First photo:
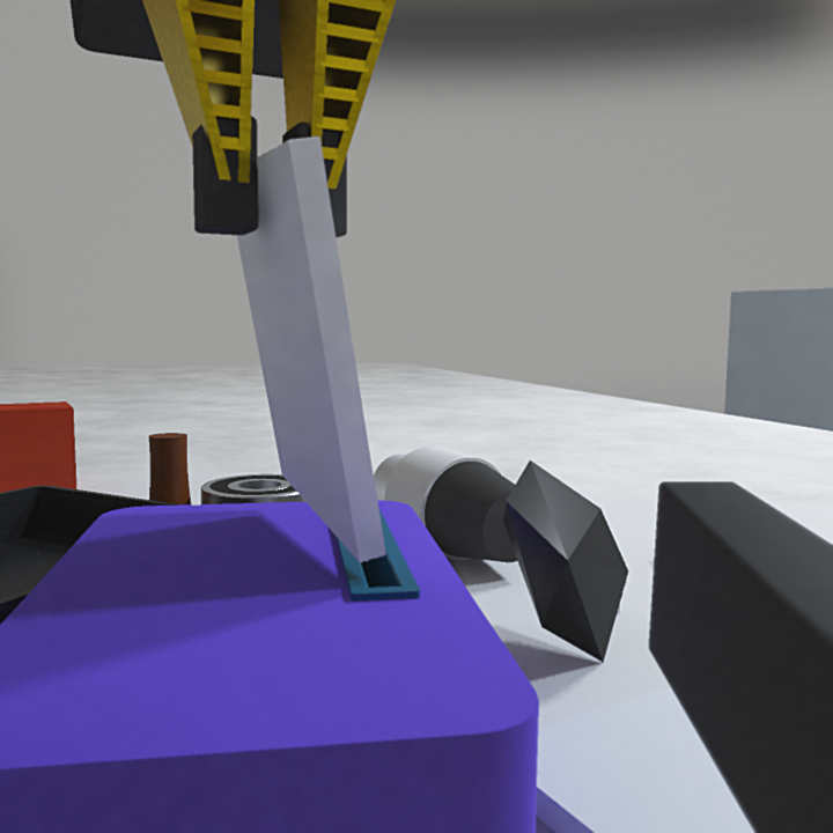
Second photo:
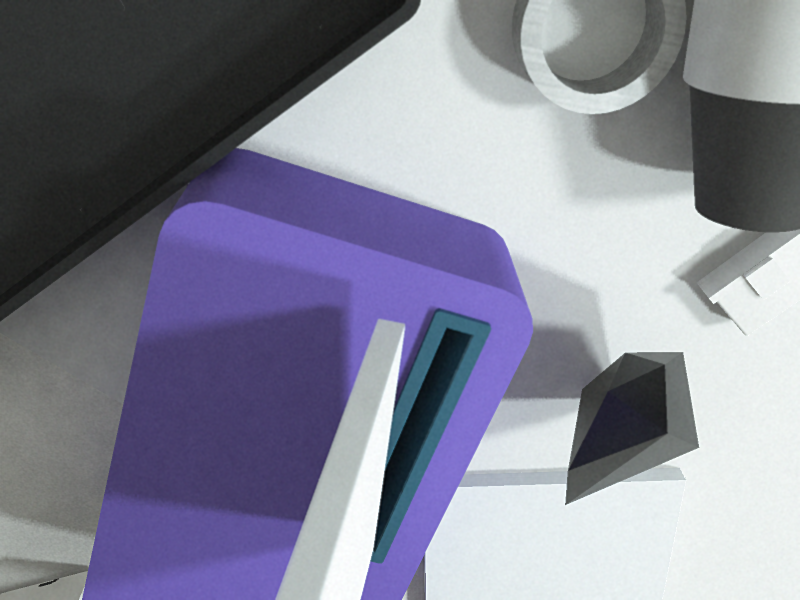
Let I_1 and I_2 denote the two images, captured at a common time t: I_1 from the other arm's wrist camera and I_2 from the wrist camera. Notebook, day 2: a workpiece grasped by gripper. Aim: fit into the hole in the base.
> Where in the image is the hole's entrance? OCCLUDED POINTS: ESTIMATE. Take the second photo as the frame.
(406, 450)
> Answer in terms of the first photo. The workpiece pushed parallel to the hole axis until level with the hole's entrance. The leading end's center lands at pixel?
(326, 535)
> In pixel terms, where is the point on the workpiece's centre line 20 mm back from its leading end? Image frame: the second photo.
(354, 518)
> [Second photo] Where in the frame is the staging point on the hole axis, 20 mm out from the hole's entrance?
(410, 517)
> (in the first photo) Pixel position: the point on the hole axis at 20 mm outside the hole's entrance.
(366, 442)
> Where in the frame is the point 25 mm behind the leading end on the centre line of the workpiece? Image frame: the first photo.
(305, 393)
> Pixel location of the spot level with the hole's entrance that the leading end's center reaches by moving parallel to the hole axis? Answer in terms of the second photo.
(375, 428)
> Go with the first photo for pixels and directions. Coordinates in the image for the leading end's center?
(325, 509)
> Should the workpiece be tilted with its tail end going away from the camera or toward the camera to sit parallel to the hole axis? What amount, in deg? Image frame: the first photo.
Away, 7°
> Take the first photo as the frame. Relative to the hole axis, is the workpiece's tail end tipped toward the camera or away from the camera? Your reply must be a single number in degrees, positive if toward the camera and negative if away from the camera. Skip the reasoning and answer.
7
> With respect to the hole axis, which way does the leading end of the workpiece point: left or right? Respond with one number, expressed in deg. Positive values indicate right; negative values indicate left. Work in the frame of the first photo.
9
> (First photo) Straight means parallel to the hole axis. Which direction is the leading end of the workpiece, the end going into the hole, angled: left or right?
right
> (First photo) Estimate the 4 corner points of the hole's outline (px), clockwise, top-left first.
(342, 505), (364, 504), (399, 585), (368, 587)
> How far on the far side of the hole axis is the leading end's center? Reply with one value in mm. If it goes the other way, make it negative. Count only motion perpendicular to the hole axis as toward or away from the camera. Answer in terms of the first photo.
2.8
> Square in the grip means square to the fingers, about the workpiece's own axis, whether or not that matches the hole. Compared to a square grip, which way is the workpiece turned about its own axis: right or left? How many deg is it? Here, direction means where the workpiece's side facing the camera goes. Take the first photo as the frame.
Left, 4°
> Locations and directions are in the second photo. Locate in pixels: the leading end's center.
(375, 445)
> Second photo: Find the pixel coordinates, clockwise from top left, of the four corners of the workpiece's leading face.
(378, 318), (405, 323), (373, 548), (351, 543)
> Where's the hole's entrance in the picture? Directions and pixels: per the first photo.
(366, 538)
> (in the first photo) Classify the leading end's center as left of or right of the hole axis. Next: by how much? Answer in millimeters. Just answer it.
Left, 8.4 mm
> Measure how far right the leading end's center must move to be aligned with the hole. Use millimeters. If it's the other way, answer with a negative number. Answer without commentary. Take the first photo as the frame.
8.4
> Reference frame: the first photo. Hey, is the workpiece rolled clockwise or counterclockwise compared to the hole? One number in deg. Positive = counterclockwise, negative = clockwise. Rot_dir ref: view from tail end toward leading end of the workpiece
12
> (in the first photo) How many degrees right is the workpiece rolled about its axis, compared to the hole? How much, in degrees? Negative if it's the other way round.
12
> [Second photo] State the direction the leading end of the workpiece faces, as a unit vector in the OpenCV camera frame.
[0.18, -0.52, 0.84]
